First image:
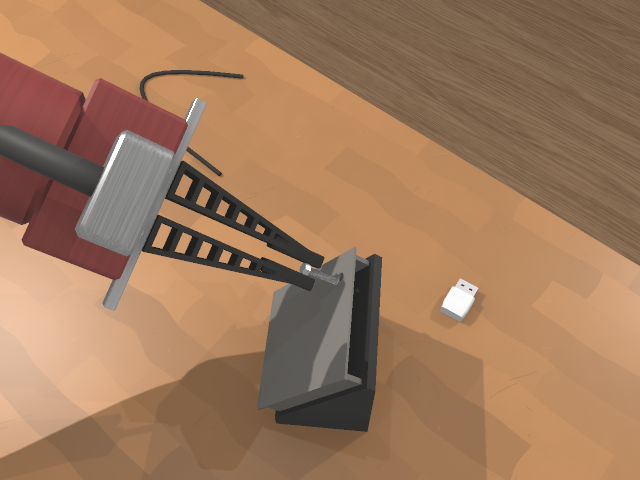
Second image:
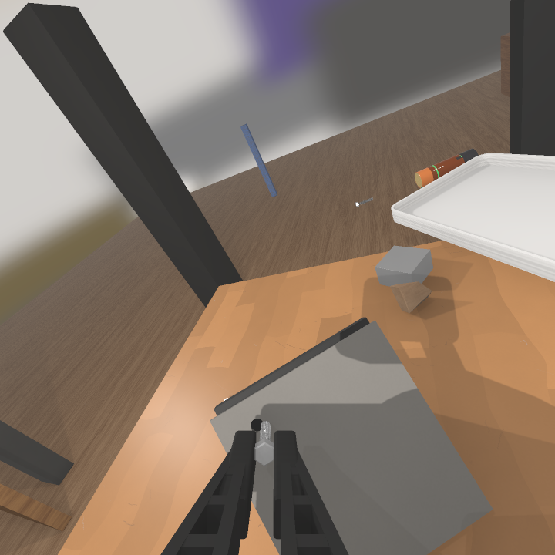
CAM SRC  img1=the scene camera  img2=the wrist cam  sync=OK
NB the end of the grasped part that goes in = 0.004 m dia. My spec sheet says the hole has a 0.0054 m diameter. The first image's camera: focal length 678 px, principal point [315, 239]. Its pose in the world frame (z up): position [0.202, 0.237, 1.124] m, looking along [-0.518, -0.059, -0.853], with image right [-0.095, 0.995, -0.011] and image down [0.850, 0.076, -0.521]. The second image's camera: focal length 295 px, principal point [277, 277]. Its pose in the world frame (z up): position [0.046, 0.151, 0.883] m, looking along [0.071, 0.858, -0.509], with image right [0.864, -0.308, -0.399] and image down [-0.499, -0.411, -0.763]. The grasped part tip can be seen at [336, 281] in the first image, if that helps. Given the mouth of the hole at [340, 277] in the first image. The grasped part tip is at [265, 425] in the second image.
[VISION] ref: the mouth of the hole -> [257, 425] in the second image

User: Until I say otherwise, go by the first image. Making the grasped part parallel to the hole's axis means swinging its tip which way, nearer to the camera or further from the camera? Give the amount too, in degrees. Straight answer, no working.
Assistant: 1 deg further
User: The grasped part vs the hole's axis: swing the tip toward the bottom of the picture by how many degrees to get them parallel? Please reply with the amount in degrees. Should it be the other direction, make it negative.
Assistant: 2
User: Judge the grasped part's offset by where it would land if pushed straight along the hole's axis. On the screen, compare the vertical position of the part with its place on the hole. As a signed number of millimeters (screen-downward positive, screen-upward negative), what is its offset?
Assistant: +3.4 mm
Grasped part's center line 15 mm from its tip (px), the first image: [315, 273]
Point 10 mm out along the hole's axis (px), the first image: [326, 270]
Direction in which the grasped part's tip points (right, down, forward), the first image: [0.82, 0.36, 0.46]
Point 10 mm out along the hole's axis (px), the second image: [255, 435]
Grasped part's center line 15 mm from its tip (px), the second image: [265, 442]
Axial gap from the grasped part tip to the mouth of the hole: 1.2 mm
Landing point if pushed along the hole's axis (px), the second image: [265, 424]
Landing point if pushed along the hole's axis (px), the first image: [338, 282]
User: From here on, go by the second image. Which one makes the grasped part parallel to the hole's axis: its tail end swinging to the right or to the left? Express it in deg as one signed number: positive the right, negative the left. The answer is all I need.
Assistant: -2
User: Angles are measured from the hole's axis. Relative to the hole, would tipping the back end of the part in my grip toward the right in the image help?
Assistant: No
